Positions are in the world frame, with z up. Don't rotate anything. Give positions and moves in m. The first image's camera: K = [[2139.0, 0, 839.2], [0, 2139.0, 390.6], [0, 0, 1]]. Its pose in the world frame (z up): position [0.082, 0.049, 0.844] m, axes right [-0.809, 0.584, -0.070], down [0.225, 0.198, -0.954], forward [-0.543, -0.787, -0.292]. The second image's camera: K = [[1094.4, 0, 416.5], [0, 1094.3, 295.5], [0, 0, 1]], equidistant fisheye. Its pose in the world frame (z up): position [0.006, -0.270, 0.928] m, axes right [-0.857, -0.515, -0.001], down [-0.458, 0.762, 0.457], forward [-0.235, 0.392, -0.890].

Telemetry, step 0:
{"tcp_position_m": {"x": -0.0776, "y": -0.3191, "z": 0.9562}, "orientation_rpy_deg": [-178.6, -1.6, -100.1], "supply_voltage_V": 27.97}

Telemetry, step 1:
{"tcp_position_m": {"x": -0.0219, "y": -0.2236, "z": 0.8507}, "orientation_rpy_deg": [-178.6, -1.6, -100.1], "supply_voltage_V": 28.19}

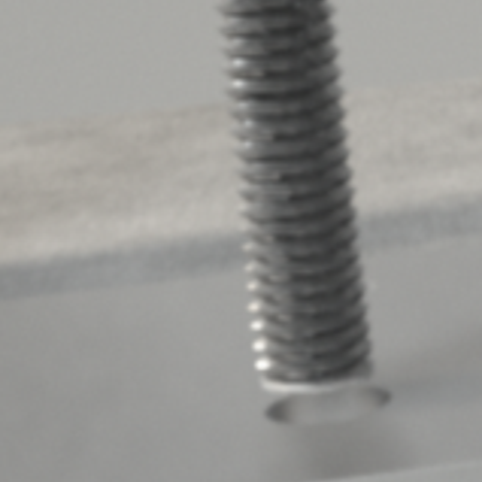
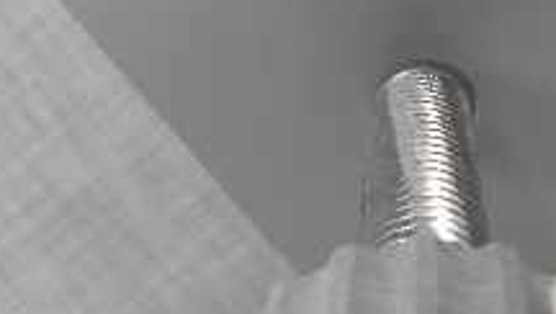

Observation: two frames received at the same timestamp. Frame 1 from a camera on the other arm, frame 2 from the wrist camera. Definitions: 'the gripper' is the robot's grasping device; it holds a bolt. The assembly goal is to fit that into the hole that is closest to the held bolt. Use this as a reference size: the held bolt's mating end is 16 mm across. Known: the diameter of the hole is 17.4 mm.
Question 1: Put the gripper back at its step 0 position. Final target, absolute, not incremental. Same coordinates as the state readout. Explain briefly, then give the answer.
Now at {"x": -0.0219, "y": -0.2236, "z": 0.8507}
Move by {"x": -0.0557, "y": -0.0955, "z": 0.1055}
x: -0.0219 - 0.0557 = -0.0776
y: -0.2236 - 0.0955 = -0.3191
z: 0.8507 + 0.1055 = 0.9562
Final answer: {"x": -0.0776, "y": -0.3191, "z": 0.9562}
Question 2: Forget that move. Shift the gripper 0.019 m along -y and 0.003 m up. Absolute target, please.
{"x": -0.0219, "y": -0.2426, "z": 0.8537}
